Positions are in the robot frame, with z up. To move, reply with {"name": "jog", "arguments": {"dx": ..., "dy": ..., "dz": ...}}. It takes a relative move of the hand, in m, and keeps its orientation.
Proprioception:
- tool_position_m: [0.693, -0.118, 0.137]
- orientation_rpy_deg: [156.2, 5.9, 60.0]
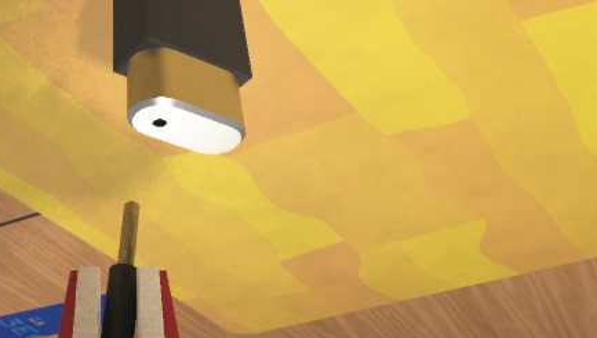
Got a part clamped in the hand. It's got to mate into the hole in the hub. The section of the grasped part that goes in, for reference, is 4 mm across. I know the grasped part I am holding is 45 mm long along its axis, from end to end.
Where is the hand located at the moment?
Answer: [0.693, -0.118, 0.137]

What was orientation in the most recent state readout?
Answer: [156.2, 5.9, 60.0]
